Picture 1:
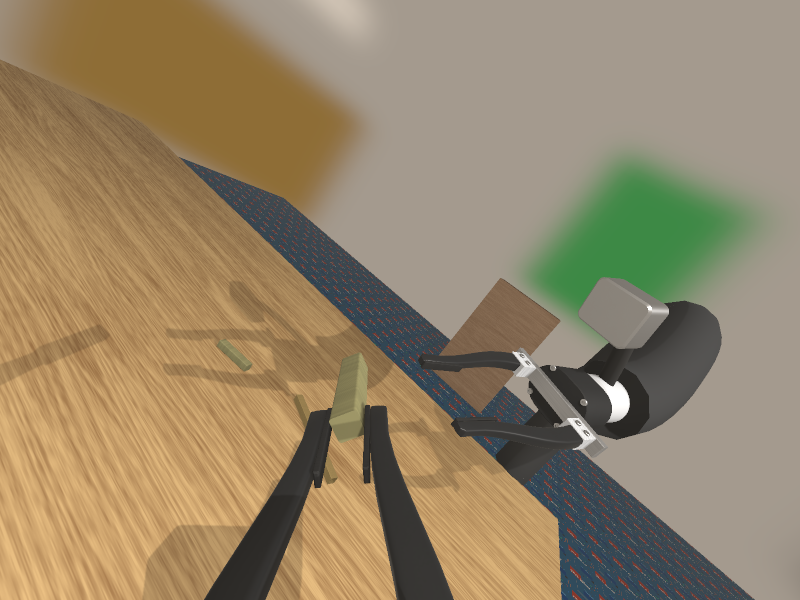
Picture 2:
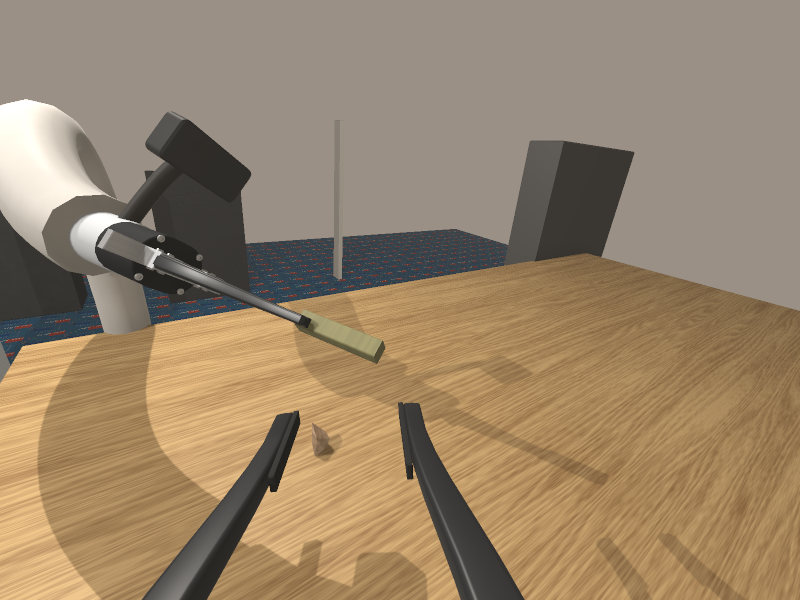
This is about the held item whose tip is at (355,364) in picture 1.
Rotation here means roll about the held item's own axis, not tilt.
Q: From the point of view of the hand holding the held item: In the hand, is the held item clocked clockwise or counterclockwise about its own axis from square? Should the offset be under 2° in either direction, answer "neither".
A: Counterclockwise

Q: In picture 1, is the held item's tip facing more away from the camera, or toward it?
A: Away

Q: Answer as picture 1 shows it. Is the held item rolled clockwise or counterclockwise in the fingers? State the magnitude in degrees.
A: 18° counterclockwise

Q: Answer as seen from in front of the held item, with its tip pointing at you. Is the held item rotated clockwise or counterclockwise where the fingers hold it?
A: Clockwise
